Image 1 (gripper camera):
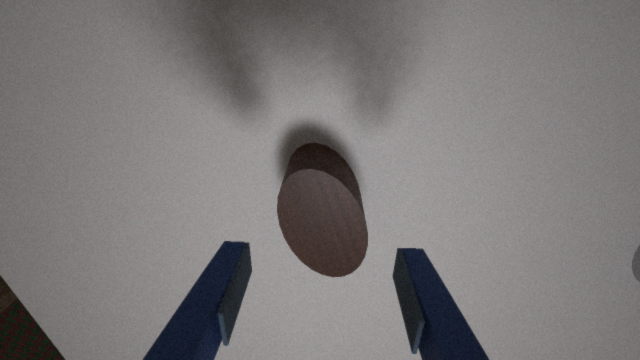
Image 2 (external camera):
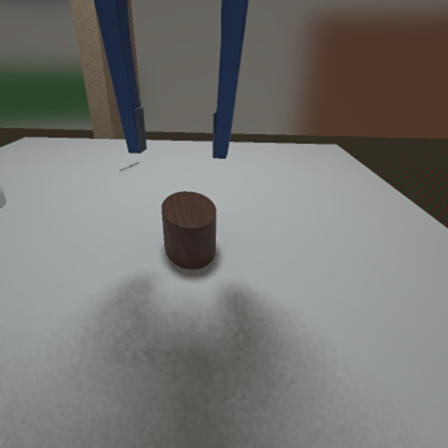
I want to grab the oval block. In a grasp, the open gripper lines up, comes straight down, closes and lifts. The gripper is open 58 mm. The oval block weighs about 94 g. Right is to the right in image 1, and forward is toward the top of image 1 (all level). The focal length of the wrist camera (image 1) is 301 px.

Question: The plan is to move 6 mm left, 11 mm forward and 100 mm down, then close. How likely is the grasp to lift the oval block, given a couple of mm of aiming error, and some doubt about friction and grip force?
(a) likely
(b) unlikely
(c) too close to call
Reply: b

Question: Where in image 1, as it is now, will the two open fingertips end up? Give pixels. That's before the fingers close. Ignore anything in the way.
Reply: (275, 146) and (359, 149)
